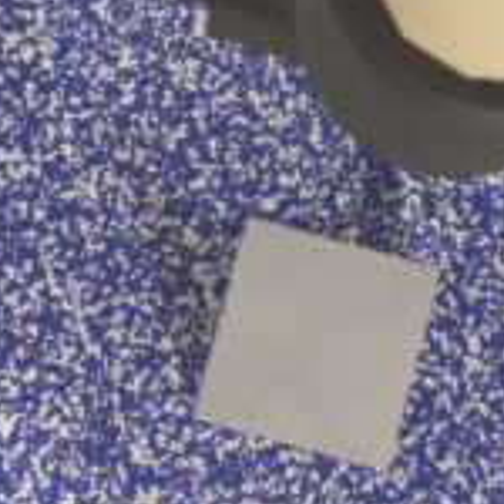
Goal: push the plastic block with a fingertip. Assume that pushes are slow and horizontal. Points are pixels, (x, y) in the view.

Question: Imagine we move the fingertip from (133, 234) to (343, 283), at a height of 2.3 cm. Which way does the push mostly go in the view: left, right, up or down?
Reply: right

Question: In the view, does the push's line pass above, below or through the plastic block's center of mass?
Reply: Above it

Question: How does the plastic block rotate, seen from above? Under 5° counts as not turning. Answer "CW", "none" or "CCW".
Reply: CW
